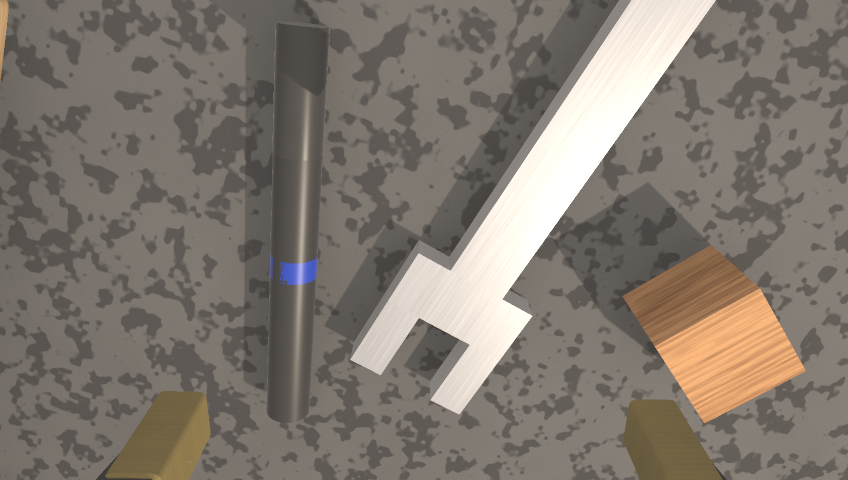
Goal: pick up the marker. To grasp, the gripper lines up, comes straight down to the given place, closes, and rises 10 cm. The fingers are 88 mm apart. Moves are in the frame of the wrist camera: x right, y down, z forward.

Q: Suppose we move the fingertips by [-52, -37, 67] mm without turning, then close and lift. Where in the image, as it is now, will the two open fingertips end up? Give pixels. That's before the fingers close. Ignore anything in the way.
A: [115, 239] and [393, 244]

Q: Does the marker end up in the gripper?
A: No

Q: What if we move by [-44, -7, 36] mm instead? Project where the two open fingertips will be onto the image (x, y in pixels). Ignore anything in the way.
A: [91, 350] and [420, 356]

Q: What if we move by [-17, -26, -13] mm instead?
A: [95, 294] and [558, 302]

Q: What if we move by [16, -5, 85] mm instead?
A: [338, 332] and [593, 336]

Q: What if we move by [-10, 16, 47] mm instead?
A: [229, 424] and [537, 429]

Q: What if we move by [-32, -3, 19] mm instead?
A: [104, 378] and [470, 385]
